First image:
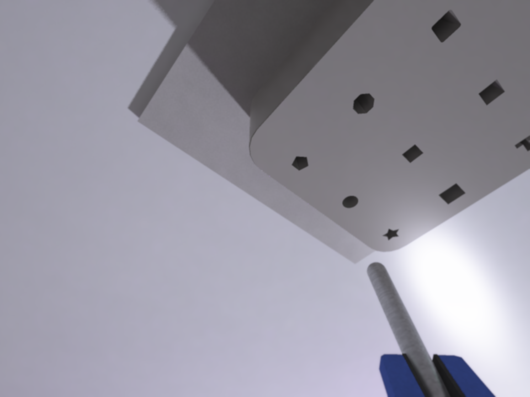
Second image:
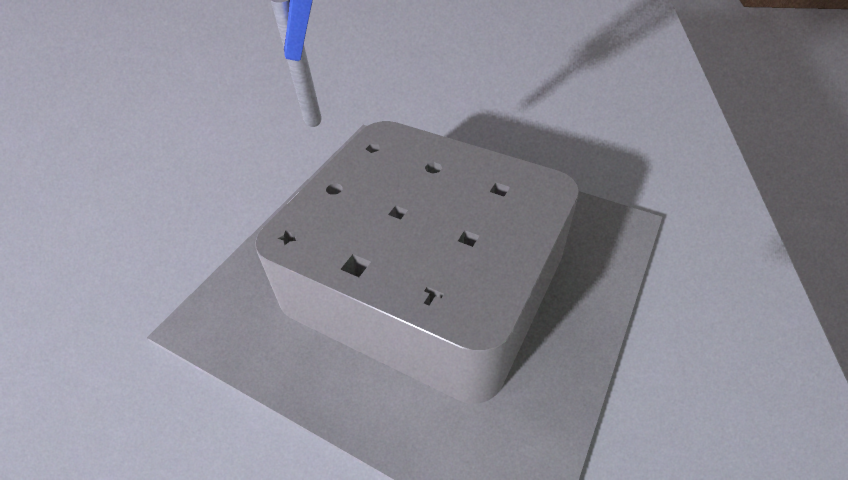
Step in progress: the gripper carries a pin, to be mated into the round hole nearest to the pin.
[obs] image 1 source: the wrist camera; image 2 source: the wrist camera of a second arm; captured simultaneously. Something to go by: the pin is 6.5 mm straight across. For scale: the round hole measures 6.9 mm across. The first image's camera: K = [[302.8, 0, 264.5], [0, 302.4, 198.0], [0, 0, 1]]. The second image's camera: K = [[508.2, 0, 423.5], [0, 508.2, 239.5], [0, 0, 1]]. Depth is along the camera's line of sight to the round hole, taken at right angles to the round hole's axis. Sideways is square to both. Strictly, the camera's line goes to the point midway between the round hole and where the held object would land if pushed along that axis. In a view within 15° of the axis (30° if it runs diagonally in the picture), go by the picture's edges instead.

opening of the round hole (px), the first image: [350, 202]
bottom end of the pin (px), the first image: [373, 264]
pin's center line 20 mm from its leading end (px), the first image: [398, 317]
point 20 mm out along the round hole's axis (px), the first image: [363, 234]
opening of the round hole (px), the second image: [334, 189]
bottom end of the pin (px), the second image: [314, 124]
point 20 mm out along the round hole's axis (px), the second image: [325, 150]
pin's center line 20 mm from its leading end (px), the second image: [302, 78]
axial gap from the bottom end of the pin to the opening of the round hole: 32.6 mm
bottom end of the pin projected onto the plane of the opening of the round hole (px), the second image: [329, 190]
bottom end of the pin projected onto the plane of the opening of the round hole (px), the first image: [350, 205]
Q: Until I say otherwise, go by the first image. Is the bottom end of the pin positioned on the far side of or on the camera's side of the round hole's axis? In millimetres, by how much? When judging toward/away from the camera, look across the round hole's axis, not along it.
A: 2.1 mm to the far side
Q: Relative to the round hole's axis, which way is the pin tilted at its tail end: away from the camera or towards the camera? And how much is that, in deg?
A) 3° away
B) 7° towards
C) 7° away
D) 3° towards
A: A
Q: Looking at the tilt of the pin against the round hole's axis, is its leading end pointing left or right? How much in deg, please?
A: 3° left
